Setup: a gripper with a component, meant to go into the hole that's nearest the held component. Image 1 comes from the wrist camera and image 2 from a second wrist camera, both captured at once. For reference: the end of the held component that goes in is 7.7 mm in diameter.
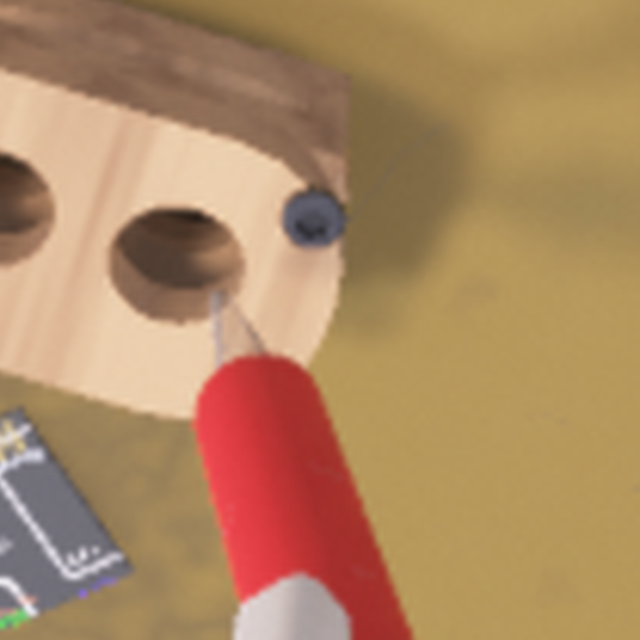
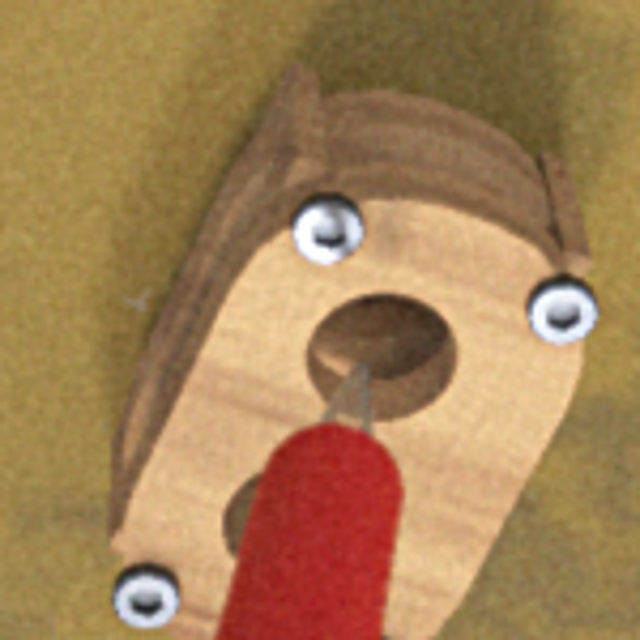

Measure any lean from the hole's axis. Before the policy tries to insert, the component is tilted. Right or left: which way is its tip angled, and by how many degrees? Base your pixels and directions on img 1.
Left, 10 degrees

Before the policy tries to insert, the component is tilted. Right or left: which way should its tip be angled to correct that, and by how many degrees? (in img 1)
Right, 10 degrees

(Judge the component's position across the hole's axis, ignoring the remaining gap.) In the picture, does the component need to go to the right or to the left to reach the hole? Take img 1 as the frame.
It needs to go to the left.

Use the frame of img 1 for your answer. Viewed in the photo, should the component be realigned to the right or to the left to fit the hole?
Left

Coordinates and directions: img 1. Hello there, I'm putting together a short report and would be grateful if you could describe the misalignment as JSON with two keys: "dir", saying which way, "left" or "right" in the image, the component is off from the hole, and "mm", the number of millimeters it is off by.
{"dir": "right", "mm": 5}

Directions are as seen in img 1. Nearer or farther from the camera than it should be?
nearer

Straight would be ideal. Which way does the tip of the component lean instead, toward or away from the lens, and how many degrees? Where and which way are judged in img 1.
Away from the lens, 11°

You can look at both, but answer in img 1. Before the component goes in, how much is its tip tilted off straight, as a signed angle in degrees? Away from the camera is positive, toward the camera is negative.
+11°
